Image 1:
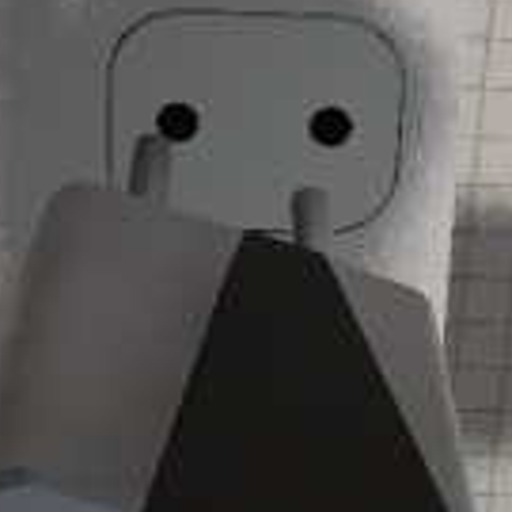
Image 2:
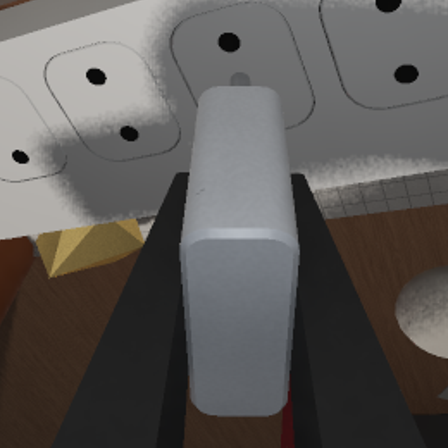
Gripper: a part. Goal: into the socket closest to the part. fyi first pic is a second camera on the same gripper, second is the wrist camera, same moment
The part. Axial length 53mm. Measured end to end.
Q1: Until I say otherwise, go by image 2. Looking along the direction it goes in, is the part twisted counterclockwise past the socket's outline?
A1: No.
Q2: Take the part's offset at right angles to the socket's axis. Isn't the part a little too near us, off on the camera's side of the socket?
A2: No
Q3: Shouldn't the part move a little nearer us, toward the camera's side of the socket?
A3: Yes
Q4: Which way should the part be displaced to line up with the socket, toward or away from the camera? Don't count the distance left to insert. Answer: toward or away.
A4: toward
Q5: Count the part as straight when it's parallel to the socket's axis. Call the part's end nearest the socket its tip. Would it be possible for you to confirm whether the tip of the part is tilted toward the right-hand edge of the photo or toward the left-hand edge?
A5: It is tilted toward the left-hand edge.
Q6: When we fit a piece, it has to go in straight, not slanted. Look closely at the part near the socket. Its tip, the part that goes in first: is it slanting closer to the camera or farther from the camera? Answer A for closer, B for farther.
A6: B
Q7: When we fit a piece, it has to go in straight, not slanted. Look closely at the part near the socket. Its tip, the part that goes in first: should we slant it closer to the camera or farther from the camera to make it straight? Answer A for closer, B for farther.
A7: A
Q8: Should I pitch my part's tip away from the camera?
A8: No.
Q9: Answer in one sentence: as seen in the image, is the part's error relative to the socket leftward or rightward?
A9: Its error is rightward.
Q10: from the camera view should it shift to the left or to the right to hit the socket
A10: to the left
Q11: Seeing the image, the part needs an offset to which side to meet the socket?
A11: The left
